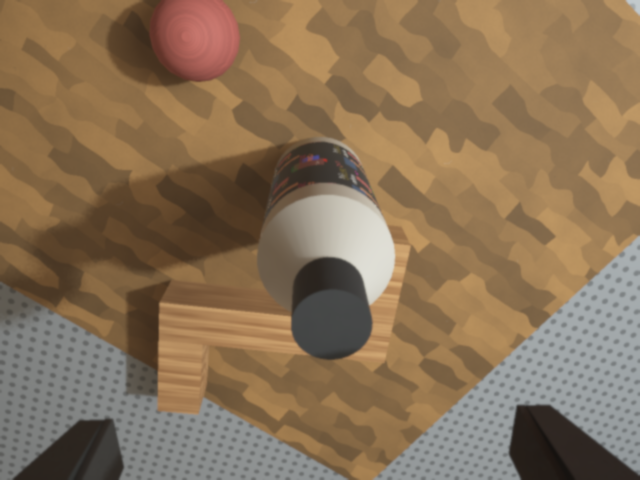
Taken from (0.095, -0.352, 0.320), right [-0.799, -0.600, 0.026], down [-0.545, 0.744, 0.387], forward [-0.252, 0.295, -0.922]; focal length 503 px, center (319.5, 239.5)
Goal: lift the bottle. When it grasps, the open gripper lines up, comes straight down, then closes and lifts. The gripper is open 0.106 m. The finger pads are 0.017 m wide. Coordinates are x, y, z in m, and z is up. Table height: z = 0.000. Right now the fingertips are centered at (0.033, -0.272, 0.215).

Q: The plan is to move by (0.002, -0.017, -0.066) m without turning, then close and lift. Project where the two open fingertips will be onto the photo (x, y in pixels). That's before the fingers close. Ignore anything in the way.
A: (196, 278) and (474, 270)

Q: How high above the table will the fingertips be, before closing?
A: 0.149 m

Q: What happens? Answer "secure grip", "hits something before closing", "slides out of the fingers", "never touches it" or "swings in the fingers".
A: secure grip
